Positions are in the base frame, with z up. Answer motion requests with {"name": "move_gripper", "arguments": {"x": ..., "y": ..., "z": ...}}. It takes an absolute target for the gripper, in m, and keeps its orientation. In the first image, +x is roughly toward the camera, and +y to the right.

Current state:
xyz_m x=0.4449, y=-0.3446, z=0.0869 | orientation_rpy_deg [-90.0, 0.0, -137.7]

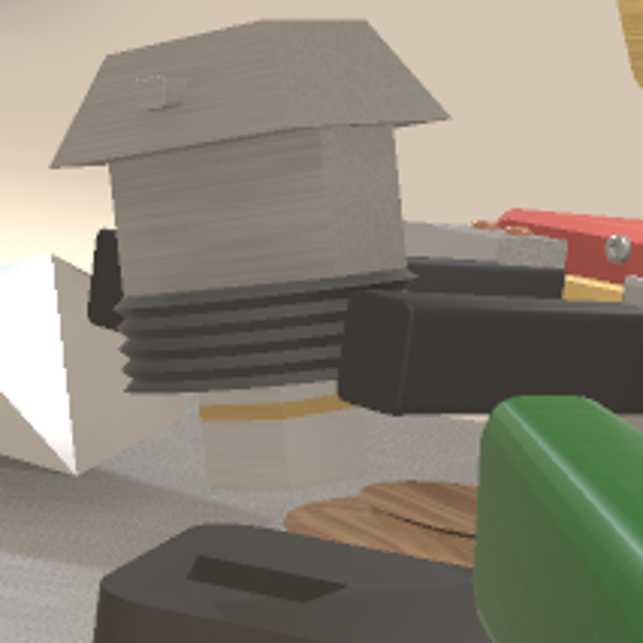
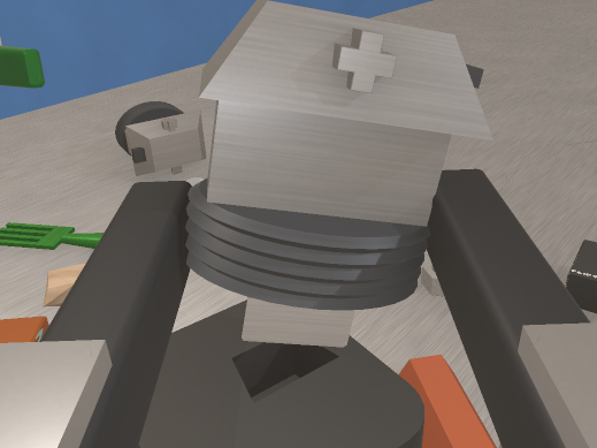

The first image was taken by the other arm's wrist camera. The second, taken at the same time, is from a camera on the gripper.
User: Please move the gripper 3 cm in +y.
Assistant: {"name": "move_gripper", "arguments": {"x": 0.4449, "y": -0.3146, "z": 0.0869}}
